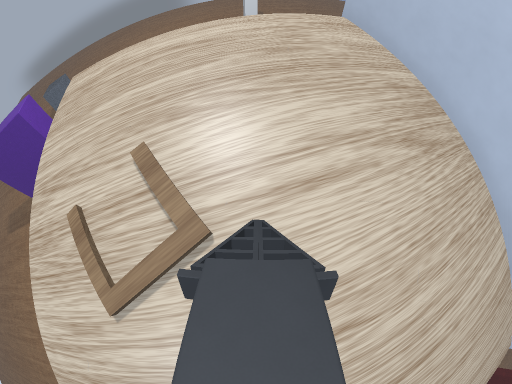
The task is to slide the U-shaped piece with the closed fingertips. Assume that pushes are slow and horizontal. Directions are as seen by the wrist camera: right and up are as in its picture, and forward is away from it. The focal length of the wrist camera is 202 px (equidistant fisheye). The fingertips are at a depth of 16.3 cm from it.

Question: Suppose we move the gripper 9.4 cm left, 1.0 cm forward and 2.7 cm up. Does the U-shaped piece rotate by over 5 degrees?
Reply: Yes

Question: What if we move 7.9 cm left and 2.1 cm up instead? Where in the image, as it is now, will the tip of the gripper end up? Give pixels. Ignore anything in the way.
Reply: (166, 200)
